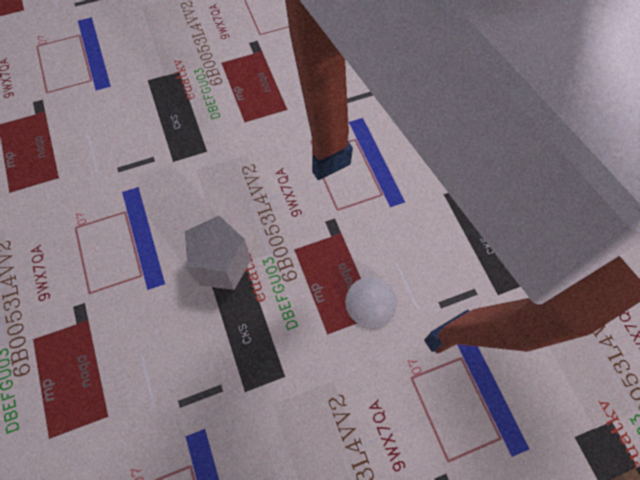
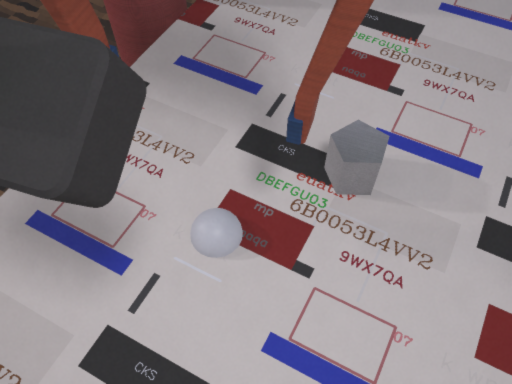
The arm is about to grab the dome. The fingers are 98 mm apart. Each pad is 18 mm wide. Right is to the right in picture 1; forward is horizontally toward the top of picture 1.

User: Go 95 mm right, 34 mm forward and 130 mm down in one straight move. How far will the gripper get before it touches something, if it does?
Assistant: About 154 mm
